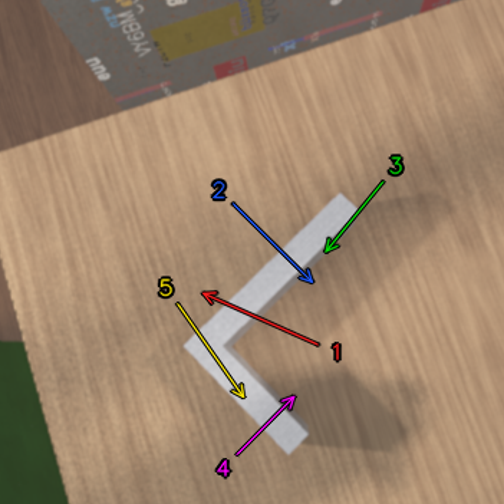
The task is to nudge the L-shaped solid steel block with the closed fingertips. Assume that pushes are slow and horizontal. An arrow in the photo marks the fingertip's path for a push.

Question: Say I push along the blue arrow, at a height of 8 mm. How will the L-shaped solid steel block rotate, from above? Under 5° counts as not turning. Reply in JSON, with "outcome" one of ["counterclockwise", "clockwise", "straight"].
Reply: {"outcome": "clockwise"}
